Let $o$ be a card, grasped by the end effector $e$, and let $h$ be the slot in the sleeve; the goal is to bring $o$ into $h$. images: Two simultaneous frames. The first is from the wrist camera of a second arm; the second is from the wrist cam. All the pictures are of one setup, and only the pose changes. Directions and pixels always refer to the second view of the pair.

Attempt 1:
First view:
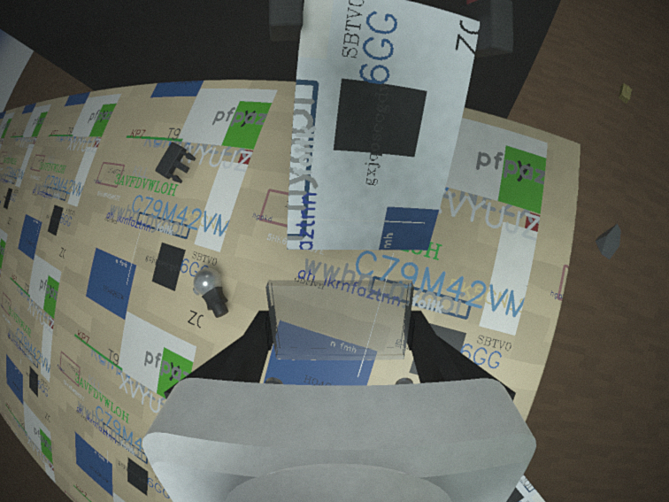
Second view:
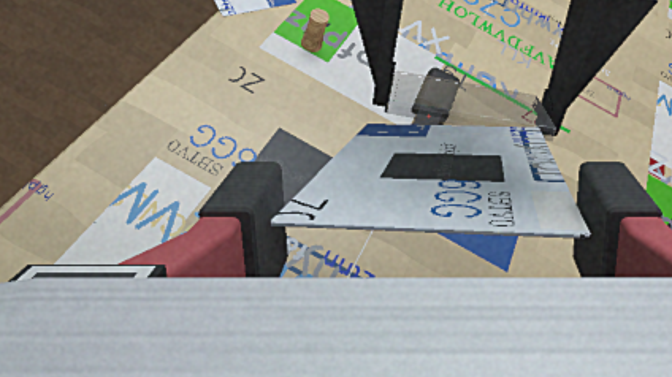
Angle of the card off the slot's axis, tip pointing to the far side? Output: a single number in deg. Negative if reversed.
+9
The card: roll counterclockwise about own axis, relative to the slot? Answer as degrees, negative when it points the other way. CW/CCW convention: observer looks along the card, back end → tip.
+10
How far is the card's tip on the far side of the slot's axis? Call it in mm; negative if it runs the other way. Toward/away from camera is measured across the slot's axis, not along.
-5
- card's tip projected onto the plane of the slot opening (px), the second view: (450, 111)
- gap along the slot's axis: 15 mm

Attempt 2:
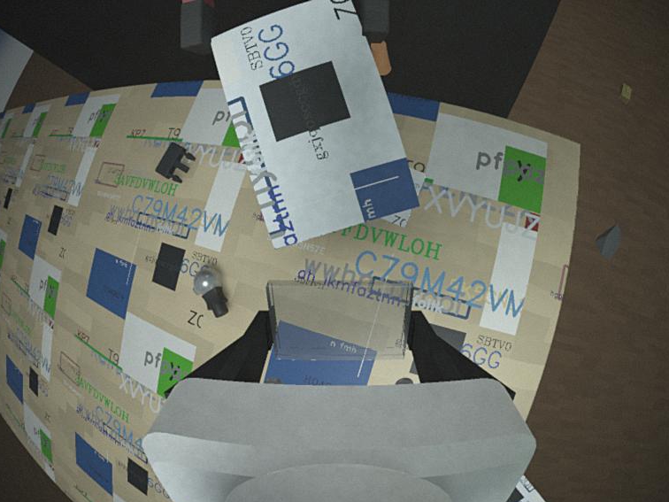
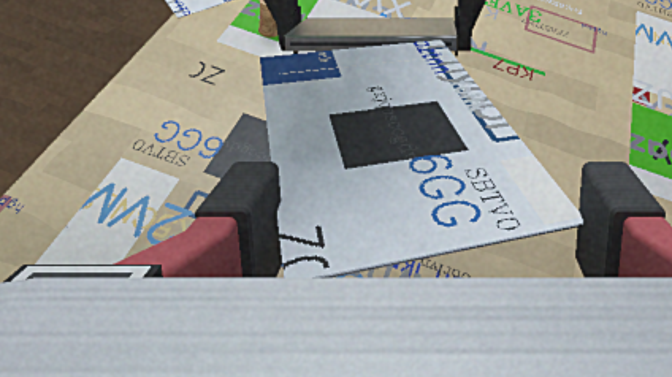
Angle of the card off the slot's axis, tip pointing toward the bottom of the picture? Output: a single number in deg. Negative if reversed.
-12
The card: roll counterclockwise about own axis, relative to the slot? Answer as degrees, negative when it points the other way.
0
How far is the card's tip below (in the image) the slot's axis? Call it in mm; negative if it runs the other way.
-4
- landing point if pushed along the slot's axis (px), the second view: (363, 33)
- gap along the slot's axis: 24 mm

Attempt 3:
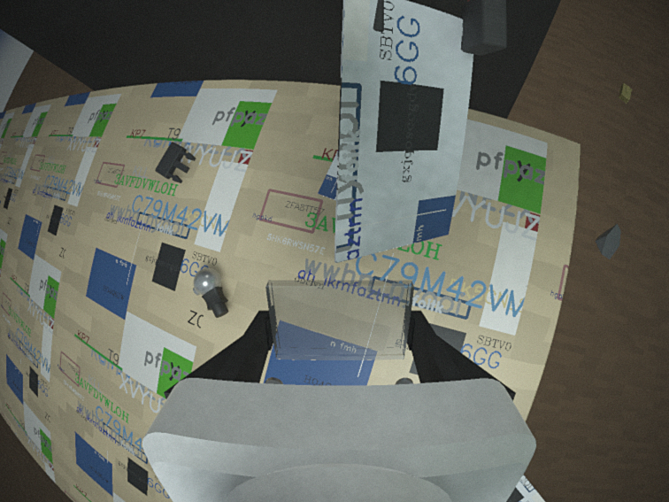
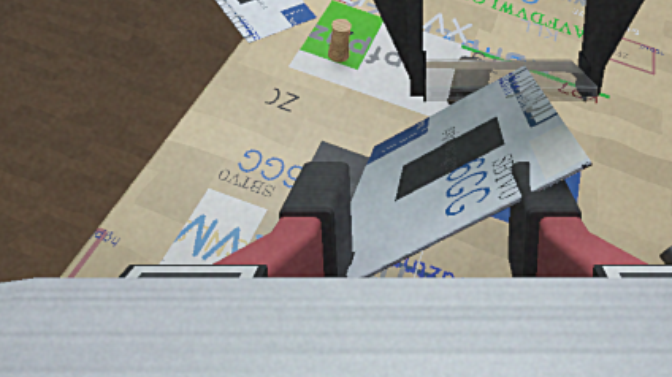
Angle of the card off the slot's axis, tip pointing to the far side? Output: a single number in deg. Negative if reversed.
+4
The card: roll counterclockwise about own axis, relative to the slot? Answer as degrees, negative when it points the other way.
+30
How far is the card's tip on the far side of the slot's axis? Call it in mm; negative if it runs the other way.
-7
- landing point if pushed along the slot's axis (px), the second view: (447, 92)
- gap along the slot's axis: 16 mm

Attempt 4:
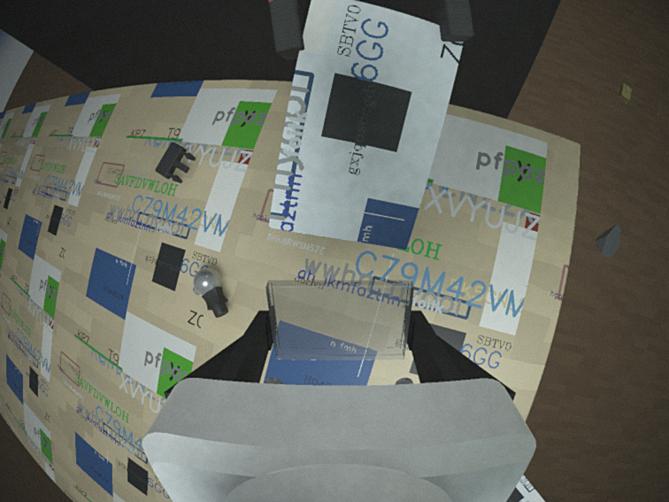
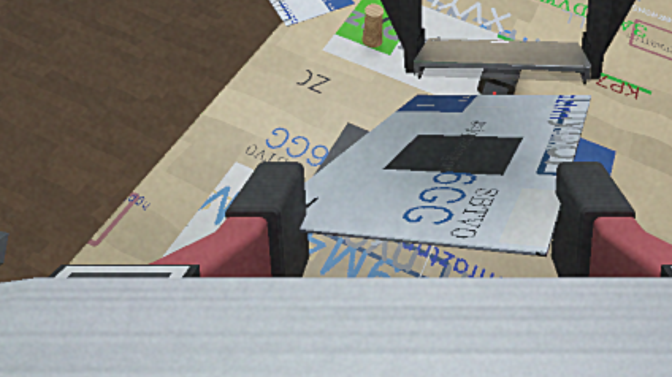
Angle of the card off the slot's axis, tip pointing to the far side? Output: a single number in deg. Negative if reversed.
0
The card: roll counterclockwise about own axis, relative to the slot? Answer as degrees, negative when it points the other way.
+6
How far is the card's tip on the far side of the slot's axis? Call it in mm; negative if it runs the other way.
+3
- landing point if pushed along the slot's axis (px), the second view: (500, 80)
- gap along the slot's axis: 17 mm

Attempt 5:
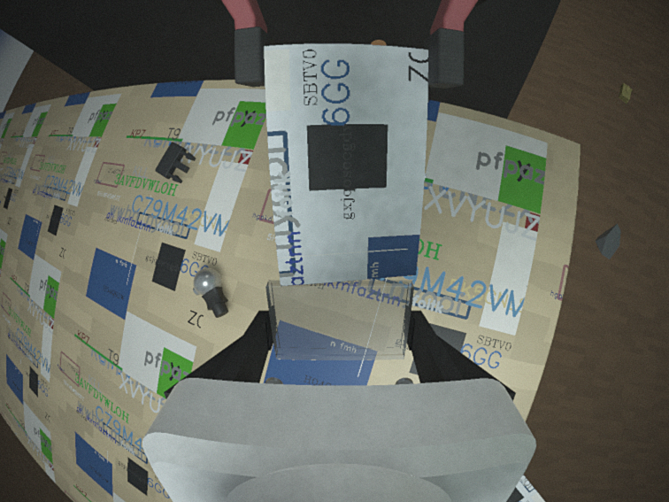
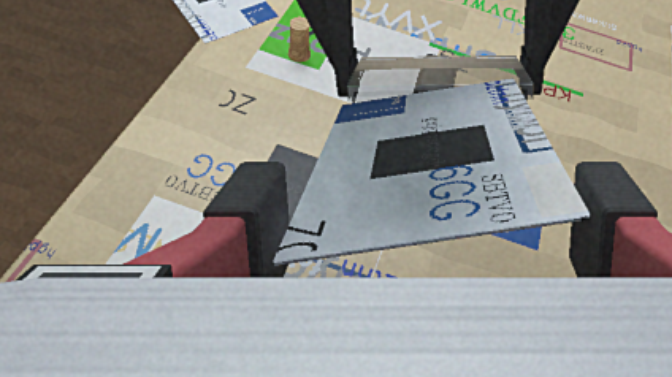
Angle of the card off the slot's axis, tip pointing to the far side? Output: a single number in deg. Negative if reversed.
0
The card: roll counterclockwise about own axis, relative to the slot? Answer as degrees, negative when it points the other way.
+8
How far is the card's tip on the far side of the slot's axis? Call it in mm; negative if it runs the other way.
-1
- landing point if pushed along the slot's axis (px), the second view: (427, 91)
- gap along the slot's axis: 1 mm

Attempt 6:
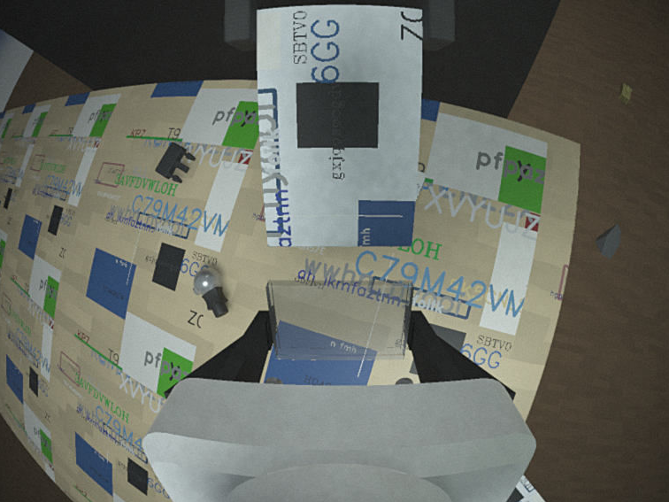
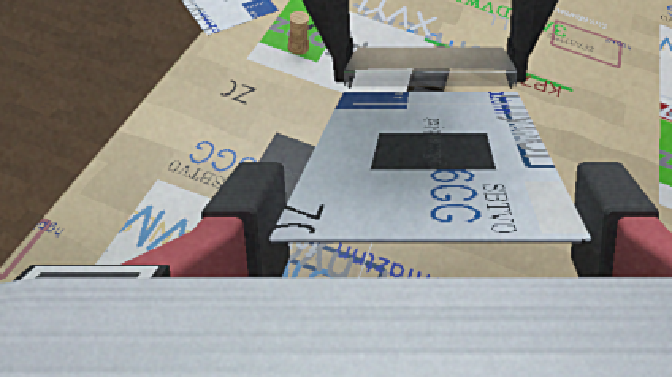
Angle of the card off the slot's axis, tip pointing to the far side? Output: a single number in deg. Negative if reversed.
0
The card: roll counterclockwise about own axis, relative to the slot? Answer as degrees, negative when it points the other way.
0
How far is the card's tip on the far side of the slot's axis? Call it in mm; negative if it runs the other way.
0
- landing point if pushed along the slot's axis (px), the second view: (430, 79)
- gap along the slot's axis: 16 mm
